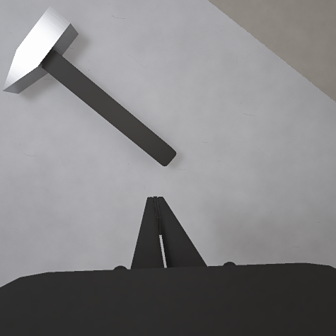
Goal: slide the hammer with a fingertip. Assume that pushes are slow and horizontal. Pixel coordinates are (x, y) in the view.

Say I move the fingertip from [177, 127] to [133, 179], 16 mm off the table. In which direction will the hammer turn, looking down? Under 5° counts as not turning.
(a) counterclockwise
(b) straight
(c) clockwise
c
